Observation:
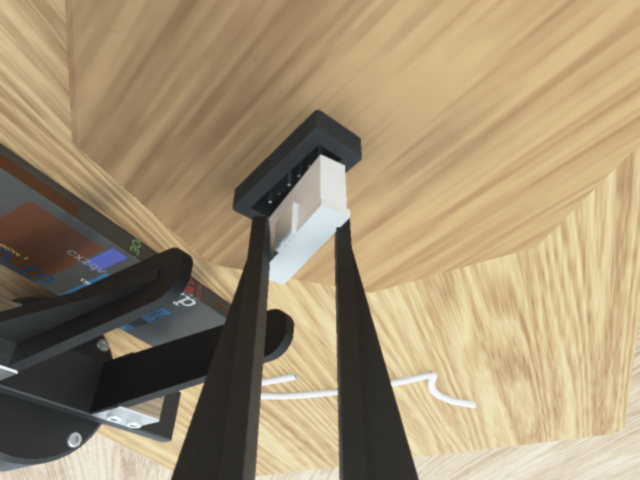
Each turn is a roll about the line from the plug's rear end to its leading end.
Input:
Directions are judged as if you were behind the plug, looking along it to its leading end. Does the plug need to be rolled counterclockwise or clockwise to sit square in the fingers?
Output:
counterclockwise

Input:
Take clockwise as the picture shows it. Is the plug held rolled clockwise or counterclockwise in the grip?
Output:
clockwise

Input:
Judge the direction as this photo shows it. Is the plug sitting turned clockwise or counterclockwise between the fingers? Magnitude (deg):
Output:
31° clockwise
